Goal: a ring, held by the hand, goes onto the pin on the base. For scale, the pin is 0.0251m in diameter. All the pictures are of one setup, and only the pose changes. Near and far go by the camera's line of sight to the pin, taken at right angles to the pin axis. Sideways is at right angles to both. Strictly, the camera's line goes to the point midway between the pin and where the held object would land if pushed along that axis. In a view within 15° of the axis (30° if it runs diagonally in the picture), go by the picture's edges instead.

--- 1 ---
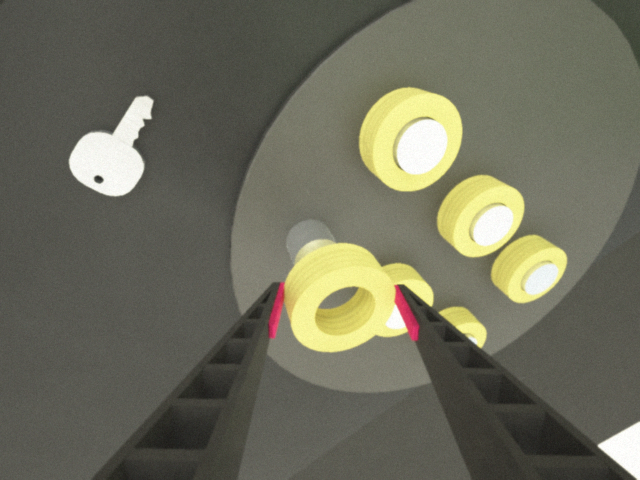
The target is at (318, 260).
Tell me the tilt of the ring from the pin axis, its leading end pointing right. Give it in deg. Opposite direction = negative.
0.0
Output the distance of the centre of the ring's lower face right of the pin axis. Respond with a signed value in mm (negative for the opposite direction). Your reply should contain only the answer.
0.5
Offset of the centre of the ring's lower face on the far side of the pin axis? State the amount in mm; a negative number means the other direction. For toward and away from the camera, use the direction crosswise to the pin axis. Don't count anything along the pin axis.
-0.4

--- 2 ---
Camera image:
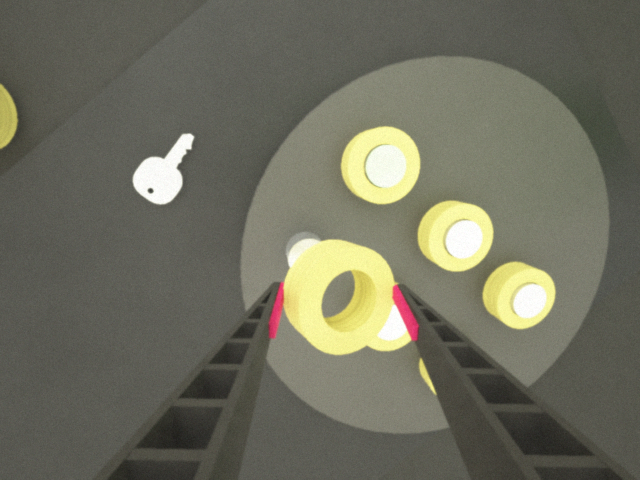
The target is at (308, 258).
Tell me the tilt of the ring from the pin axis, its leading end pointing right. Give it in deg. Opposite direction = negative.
-16.9
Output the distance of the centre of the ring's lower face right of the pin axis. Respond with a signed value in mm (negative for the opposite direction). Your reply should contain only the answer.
2.8
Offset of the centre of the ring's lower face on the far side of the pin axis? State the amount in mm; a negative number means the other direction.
-1.7

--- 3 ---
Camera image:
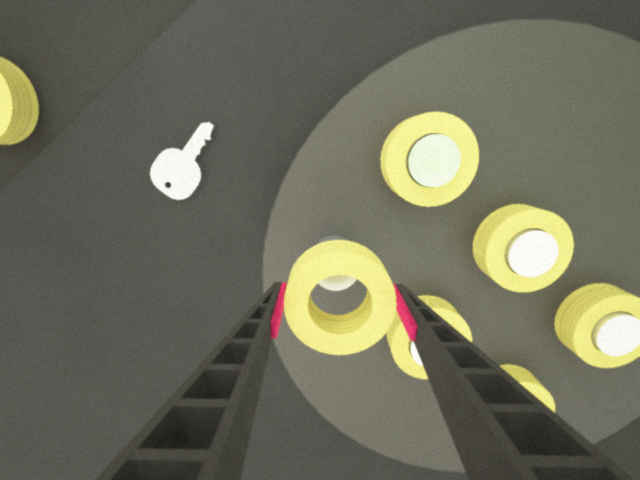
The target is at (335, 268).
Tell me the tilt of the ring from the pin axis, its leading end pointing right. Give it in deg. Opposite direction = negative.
0.0
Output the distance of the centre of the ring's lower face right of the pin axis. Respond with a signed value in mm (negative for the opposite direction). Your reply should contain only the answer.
0.0
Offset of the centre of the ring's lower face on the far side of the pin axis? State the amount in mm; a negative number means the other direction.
0.0

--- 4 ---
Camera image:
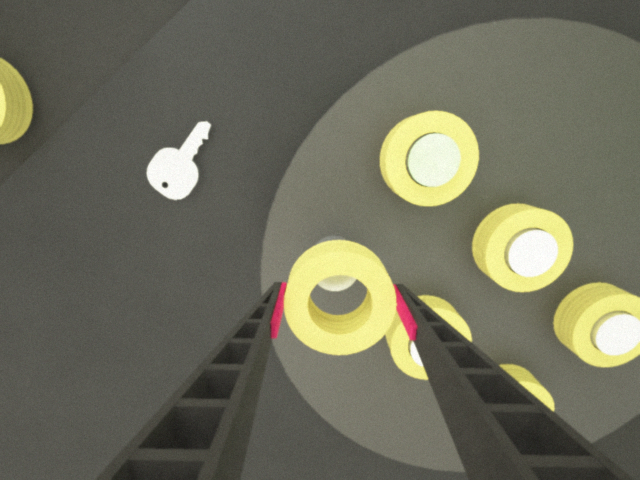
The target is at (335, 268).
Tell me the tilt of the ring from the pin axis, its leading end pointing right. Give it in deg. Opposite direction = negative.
0.5
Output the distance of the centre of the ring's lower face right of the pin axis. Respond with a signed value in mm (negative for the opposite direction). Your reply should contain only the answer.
0.1
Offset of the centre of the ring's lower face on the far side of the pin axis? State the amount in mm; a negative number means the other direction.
0.3

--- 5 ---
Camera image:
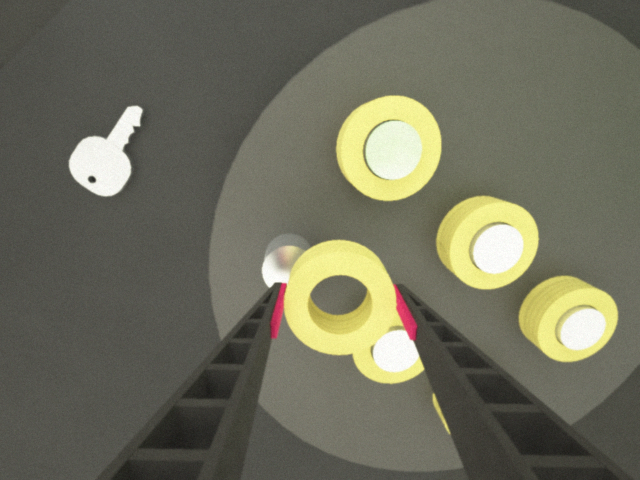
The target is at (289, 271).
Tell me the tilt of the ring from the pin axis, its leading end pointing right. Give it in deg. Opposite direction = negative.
4.7
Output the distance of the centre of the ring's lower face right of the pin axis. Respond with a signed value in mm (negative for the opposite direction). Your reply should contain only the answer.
21.2
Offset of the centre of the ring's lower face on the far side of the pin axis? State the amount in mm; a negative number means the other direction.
7.9

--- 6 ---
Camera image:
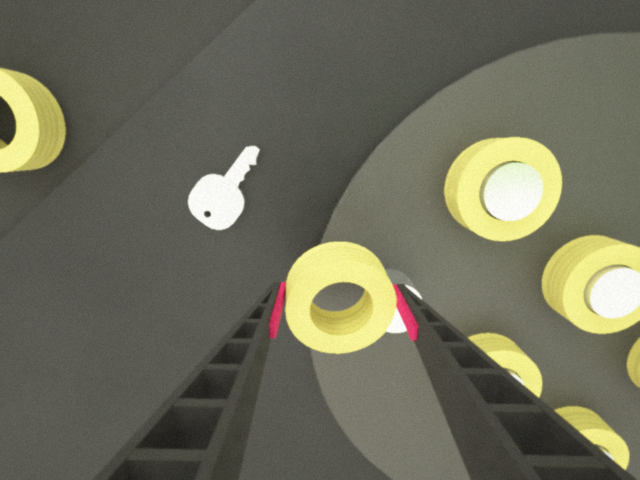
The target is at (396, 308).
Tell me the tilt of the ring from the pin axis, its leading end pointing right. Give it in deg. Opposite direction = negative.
-2.1
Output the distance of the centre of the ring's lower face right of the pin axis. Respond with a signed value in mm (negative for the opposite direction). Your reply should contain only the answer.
-24.0
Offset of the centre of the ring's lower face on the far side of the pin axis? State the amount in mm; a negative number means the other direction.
-20.7

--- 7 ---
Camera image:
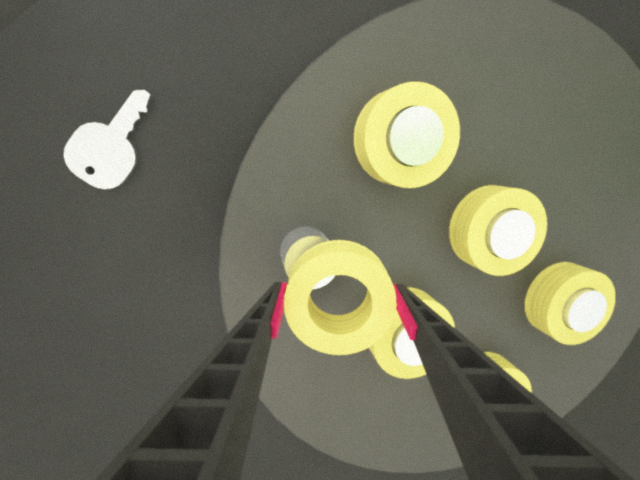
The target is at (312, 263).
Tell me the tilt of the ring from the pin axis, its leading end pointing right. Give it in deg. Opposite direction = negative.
11.8
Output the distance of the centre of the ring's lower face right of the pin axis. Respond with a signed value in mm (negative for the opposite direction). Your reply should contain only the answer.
11.0
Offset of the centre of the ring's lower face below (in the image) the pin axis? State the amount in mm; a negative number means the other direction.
11.4

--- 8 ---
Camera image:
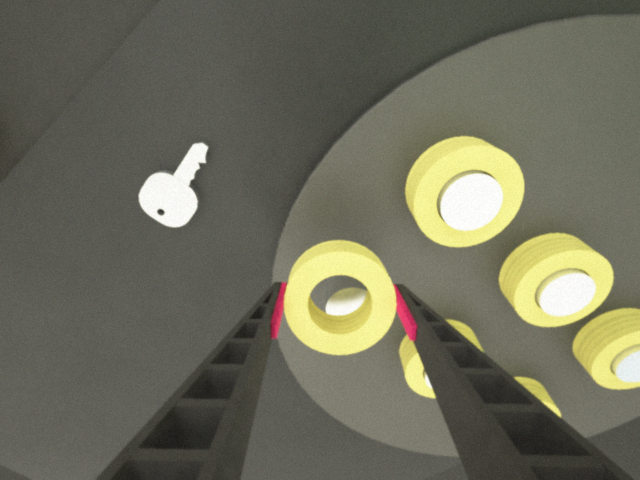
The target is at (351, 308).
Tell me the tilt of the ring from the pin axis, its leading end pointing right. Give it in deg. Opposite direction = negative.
-1.3
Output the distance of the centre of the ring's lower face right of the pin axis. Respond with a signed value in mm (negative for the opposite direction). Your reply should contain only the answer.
-5.4
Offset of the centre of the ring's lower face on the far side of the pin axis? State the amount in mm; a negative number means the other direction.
-16.7
